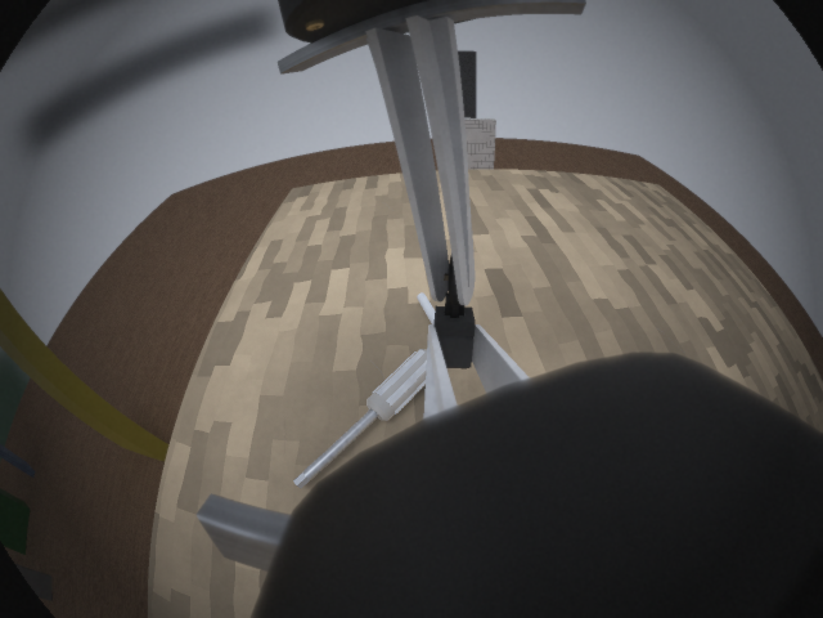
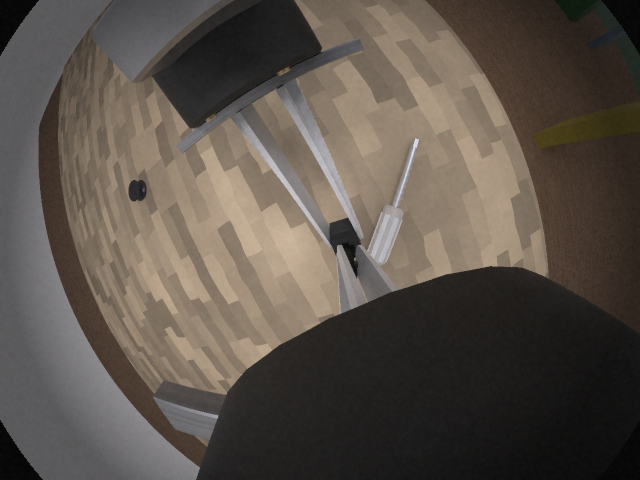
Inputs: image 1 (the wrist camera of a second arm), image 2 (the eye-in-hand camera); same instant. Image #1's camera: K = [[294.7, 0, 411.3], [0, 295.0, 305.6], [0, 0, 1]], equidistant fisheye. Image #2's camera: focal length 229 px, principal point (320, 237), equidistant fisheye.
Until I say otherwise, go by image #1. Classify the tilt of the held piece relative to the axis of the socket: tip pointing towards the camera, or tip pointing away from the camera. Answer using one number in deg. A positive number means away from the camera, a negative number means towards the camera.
0

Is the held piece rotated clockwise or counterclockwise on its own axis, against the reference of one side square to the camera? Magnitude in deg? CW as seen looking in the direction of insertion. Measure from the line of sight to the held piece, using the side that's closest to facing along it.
Hard to tell from this view: probably between 5° clockwise and 27° counterclockwise. I'd look again from closer, or from another side.

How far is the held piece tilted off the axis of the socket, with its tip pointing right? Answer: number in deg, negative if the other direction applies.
0
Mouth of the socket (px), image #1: (454, 313)
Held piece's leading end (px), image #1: (454, 312)
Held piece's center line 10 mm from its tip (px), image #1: (455, 291)
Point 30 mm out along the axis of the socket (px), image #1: (457, 245)
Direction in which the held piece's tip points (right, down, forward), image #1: [0.00, 0.93, 0.36]
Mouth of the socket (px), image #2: (347, 248)
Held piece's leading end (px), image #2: (347, 248)
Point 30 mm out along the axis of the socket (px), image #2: (351, 283)
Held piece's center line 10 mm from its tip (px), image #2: (348, 259)
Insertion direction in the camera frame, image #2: [0.01, -0.57, 0.82]
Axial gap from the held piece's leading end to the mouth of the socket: 0.4 mm
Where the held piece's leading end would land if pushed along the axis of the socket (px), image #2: (347, 248)
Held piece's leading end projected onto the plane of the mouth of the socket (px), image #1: (454, 313)
